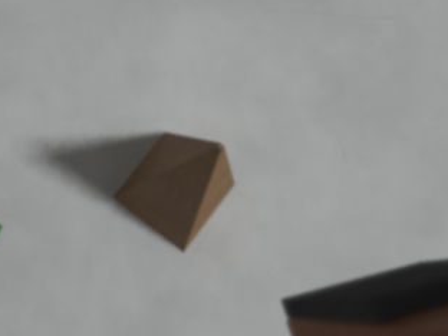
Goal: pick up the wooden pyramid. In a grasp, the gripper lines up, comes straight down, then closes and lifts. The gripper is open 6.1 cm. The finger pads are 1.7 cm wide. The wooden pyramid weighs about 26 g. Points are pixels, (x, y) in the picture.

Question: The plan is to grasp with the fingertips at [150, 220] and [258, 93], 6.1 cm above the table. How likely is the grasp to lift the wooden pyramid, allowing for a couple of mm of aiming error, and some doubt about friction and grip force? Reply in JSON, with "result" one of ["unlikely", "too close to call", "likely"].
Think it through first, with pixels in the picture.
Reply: Way in: clear.
The fingers overlap it by 1.8 cm from their tips.
Width at the pads: 0.9 cm
Once gripped, the pads press on it about 15° from head-on.
Weight: about 26 g
Center of mass: [183, 181], 0.0 cm horizontally from the middle of where it's gripped
The pads can hold that.
Answer: {"result": "likely"}
